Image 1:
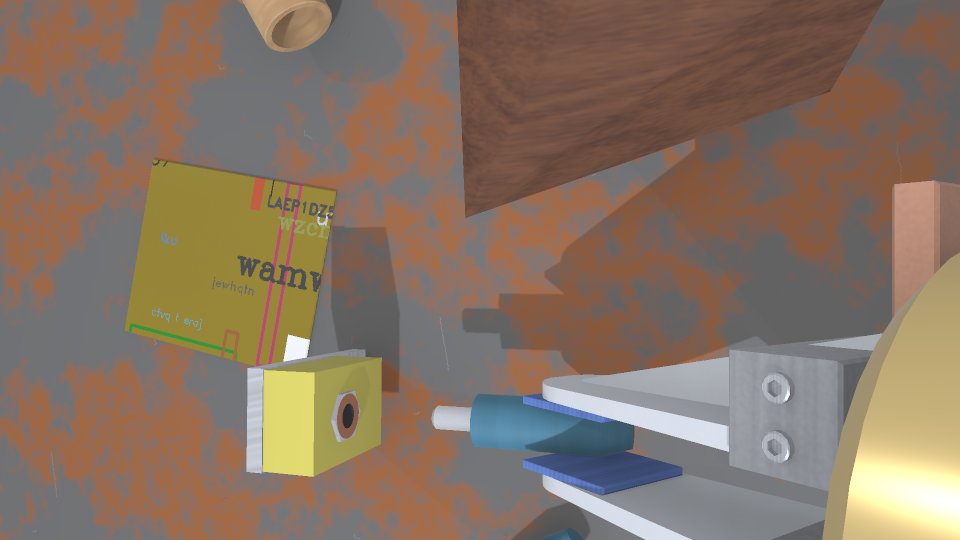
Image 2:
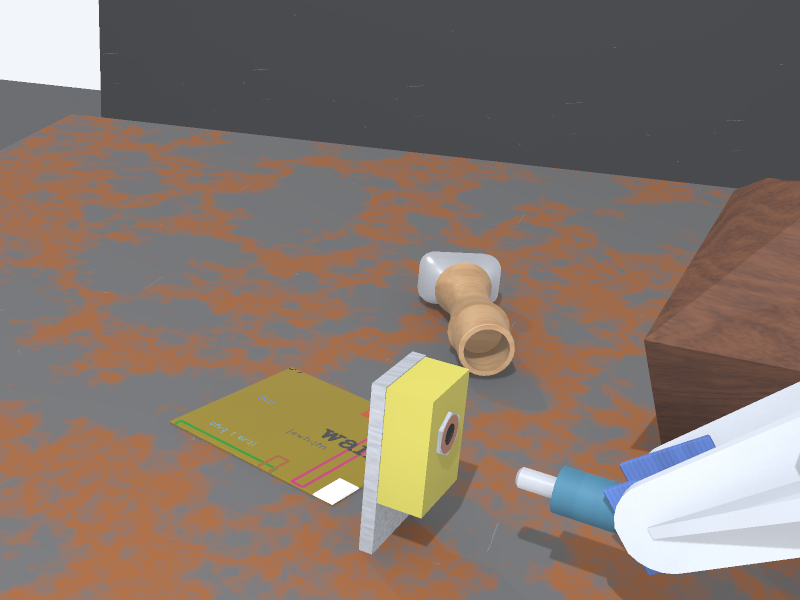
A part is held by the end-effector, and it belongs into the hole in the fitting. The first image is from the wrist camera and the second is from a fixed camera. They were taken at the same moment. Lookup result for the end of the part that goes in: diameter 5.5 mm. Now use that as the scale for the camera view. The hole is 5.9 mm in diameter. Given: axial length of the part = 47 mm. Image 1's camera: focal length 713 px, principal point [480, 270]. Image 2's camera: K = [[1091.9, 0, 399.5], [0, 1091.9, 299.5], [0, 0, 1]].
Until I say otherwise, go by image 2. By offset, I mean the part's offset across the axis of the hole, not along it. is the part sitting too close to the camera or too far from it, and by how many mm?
too far from the camera, 3.0 mm

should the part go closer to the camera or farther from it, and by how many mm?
closer to the camera, 3.0 mm

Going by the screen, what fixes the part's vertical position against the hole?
Bring it higher
